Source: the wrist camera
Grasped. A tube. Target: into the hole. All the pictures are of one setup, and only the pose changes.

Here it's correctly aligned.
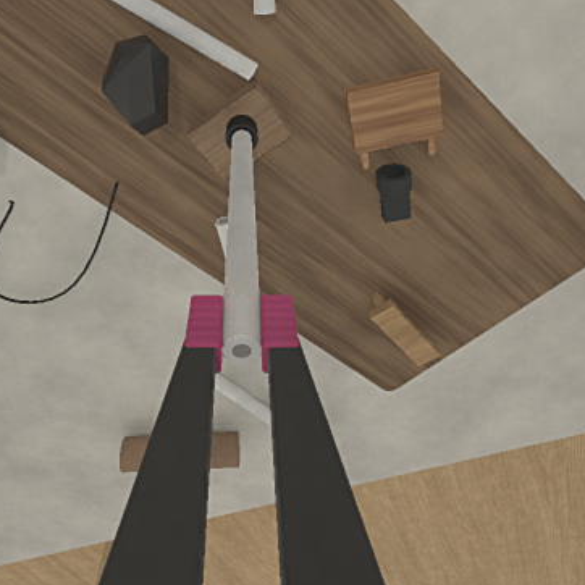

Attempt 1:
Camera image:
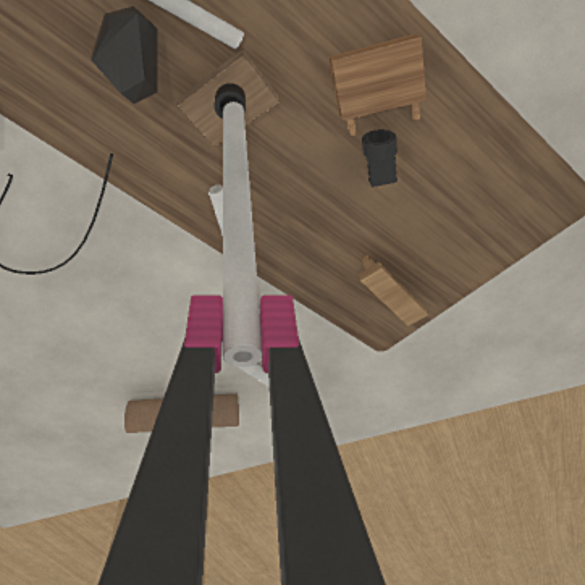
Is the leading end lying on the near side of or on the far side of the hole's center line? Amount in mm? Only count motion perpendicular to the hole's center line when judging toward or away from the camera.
near side, 3.8 mm
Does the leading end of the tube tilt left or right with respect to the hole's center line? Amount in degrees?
left, 2°
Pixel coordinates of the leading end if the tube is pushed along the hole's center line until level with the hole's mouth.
(233, 100)

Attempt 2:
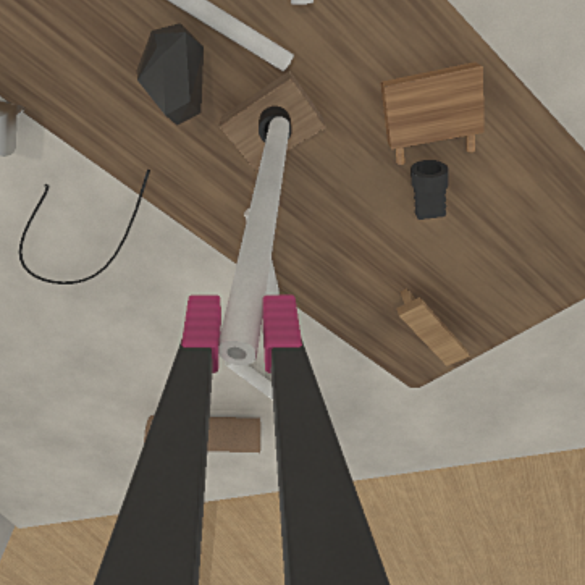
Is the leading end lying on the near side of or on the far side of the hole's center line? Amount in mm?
near side, 3.4 mm
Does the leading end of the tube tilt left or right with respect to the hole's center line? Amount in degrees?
right, 6°
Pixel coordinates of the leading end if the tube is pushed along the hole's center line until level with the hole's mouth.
(279, 125)

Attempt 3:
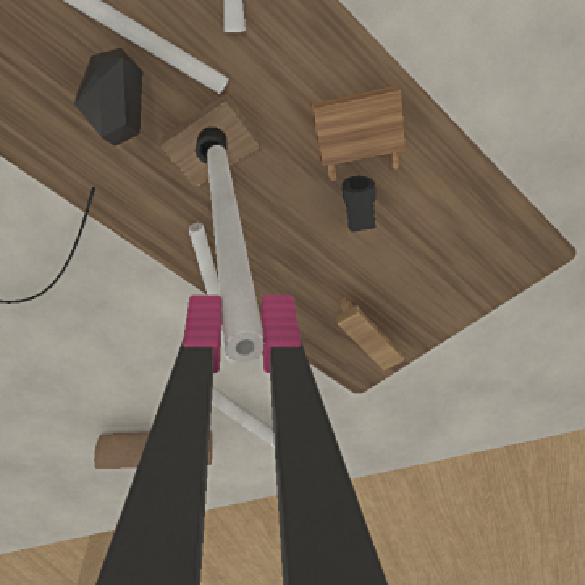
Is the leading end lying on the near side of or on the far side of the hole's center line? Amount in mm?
near side, 2.1 mm
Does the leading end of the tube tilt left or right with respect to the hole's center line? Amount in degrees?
left, 6°
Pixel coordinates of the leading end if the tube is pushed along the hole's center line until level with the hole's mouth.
(217, 148)
